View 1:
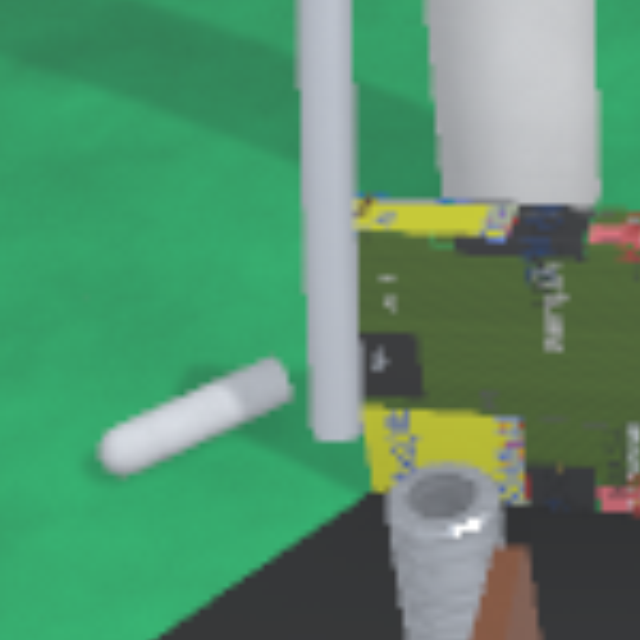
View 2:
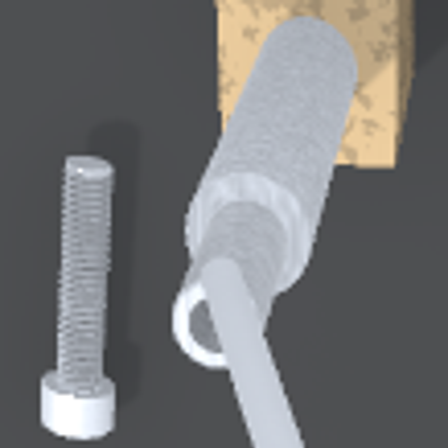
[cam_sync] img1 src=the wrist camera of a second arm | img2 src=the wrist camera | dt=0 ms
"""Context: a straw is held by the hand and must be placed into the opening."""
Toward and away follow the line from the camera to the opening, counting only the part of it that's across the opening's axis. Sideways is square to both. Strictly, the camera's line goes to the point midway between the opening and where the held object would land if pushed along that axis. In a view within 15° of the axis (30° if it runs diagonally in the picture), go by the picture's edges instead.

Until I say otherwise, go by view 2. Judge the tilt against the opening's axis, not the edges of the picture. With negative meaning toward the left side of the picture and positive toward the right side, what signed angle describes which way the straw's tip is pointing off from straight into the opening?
-17°
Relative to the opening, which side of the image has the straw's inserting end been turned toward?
Left
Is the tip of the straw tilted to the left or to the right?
The tip is tilted to the left.
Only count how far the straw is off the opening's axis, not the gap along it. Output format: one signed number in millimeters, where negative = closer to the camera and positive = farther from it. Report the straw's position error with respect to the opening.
-9
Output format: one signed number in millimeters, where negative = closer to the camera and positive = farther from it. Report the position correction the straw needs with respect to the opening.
9
